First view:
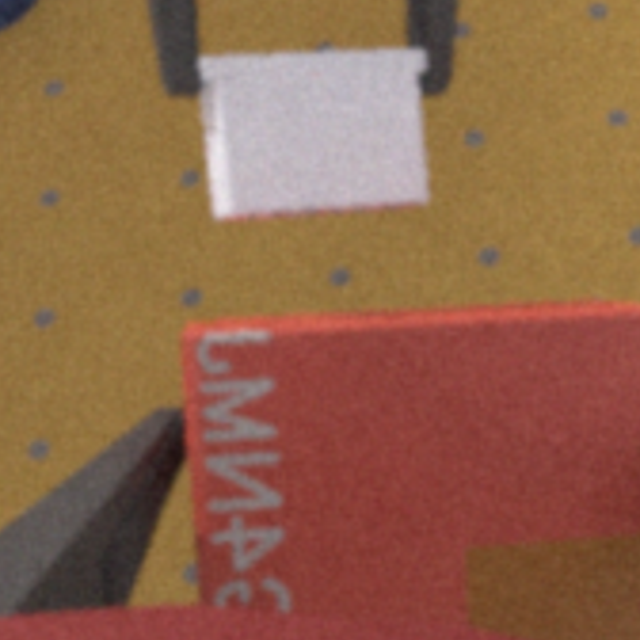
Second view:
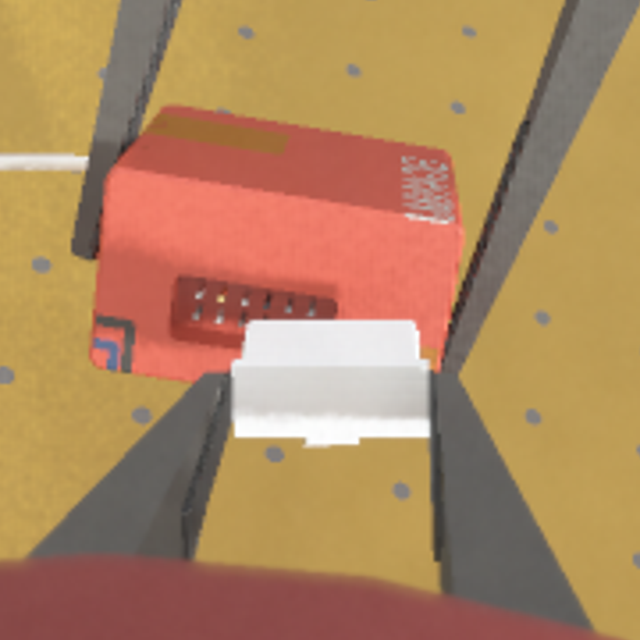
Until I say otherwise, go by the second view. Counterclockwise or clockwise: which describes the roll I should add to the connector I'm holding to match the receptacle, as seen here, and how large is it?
Clockwise, 9°.

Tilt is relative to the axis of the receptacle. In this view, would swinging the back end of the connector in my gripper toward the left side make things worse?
No

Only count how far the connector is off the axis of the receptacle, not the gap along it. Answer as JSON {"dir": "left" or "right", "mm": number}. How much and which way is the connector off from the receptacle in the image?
{"dir": "right", "mm": 10.8}

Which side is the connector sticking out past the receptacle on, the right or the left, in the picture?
right

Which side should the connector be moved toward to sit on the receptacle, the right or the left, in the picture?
left

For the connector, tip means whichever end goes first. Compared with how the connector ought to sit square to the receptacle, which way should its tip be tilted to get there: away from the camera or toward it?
Away from the camera

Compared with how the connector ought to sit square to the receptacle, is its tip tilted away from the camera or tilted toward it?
Toward it

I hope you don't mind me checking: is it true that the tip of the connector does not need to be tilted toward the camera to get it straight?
Yes
